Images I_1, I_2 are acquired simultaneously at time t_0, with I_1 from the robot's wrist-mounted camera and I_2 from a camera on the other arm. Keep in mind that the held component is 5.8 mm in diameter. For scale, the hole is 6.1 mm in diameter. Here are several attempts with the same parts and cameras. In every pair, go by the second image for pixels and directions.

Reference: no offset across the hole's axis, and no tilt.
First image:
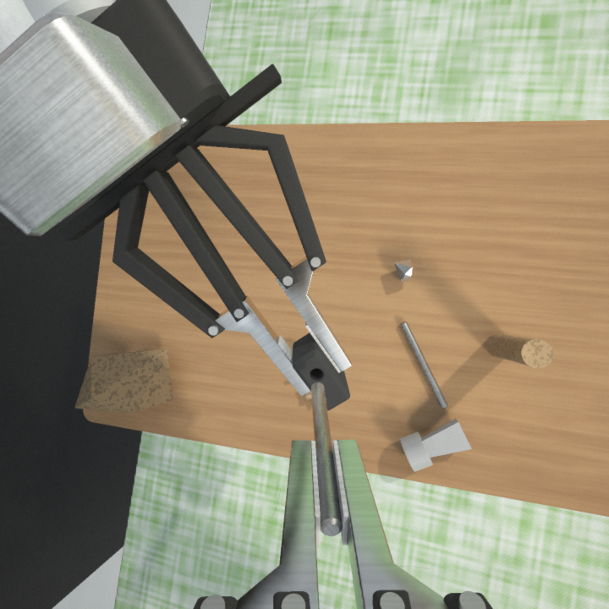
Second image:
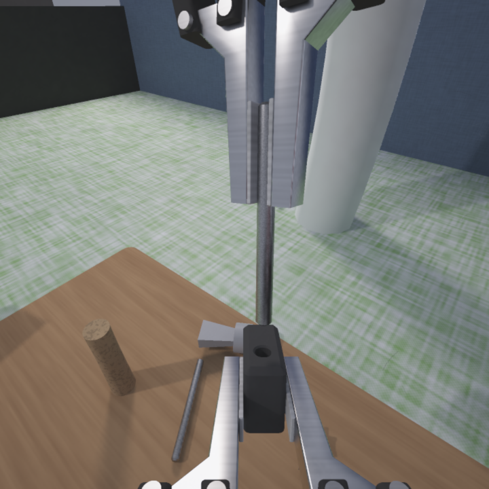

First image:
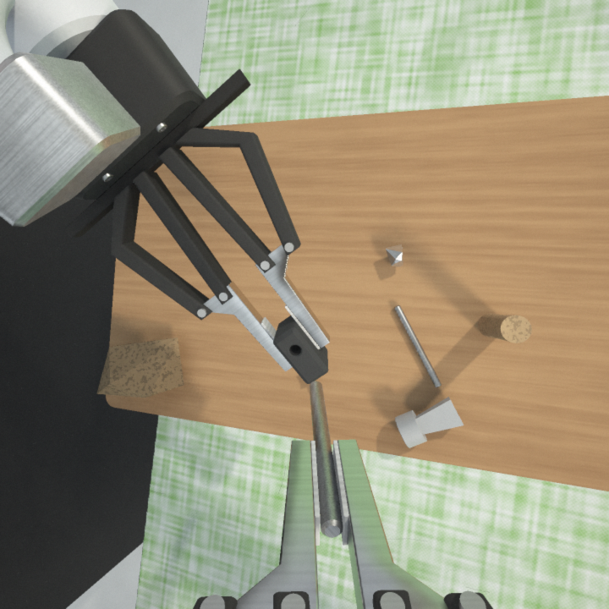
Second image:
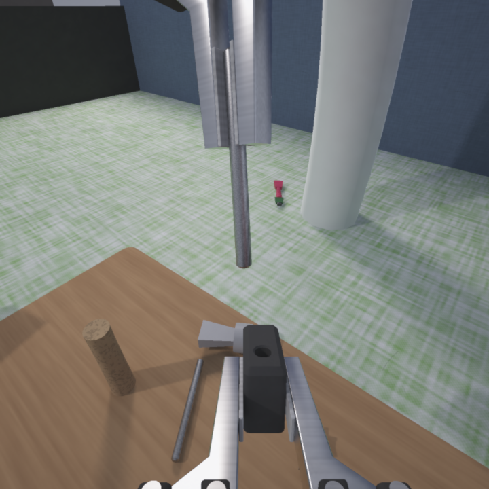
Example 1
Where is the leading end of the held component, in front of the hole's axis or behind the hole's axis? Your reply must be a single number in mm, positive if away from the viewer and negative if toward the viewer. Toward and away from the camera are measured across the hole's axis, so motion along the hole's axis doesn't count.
8.6

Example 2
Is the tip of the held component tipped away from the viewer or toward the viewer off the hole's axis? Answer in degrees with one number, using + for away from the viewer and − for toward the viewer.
-2.4

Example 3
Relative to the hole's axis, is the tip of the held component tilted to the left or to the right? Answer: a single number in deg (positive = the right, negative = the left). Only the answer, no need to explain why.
3.3

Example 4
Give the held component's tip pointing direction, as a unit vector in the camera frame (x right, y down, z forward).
[0.06, 0.98, 0.21]

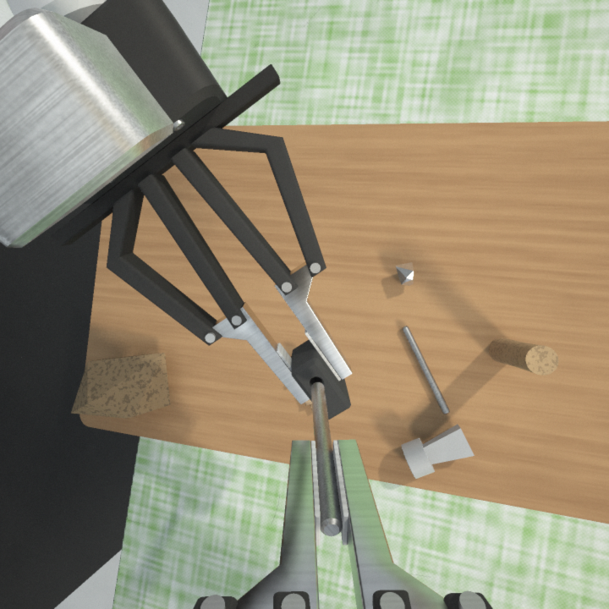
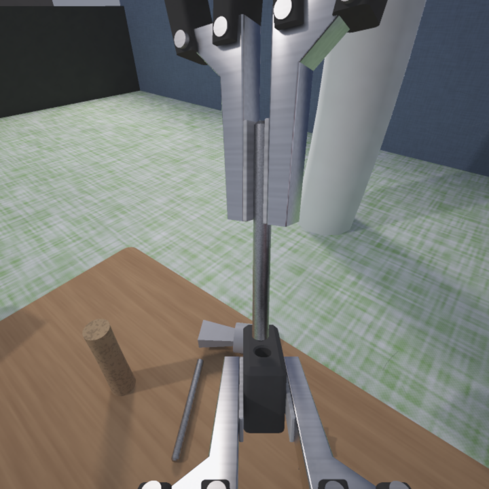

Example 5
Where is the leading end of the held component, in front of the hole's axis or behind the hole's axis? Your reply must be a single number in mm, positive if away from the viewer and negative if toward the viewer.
-1.2

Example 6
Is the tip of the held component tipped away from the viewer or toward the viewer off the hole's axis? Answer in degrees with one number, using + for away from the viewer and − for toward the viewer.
0.0

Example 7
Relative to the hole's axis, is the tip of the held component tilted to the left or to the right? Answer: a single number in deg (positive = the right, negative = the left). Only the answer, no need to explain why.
0.0

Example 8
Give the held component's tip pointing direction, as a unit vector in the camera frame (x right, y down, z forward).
[0.00, 0.97, 0.26]
